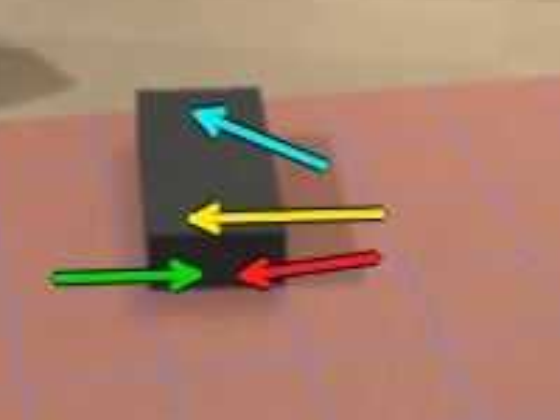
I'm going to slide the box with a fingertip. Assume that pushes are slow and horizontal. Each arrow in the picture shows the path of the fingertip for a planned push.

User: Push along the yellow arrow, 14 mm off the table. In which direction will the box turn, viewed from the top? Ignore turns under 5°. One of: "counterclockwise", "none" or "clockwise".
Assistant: clockwise
